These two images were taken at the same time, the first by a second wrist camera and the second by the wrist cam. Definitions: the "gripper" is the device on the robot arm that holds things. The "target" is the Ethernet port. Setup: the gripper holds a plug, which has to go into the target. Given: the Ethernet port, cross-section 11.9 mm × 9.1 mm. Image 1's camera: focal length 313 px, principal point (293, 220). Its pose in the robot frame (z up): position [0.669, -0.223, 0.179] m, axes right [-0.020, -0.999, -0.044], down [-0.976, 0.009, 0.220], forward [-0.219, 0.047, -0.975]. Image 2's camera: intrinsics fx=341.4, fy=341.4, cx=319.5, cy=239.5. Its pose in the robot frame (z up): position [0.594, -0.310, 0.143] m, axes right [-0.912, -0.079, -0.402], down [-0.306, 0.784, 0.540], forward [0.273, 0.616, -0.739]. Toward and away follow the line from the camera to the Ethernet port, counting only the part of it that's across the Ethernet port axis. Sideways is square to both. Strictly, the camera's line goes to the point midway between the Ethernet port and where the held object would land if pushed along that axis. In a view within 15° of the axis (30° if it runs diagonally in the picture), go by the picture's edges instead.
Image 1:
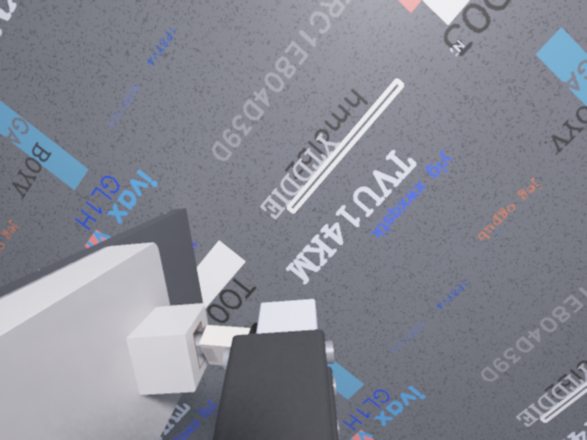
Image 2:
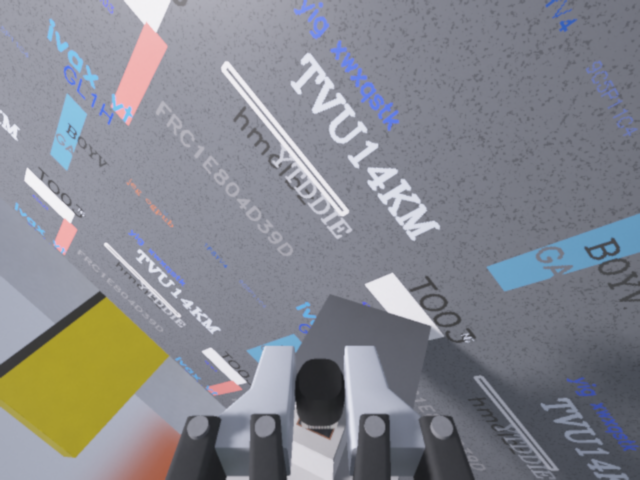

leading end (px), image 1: (207, 344)
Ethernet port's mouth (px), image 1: (200, 344)
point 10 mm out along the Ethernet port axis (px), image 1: (230, 342)
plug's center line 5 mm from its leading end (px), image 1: (221, 346)
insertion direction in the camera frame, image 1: [-0.99, 0.09, 0.07]
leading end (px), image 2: (319, 418)
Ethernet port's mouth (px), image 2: (317, 421)
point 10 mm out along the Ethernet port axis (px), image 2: (317, 406)
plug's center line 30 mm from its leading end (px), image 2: (320, 381)
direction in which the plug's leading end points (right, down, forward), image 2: [-0.01, 0.71, 0.71]
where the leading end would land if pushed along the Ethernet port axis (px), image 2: (319, 421)
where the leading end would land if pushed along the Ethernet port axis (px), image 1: (201, 345)
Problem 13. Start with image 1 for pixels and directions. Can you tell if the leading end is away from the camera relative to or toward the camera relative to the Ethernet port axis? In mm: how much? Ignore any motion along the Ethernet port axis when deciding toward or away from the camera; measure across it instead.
away, 0.6 mm
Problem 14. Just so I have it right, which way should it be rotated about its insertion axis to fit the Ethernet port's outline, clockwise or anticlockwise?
Clockwise
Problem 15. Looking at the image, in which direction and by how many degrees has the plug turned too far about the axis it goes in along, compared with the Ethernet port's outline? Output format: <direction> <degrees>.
counterclockwise 24
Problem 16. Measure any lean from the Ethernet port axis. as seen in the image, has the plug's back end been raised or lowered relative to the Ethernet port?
it's been lowered.
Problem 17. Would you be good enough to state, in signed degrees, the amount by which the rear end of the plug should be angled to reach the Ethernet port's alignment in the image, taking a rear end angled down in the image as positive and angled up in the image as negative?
-8°
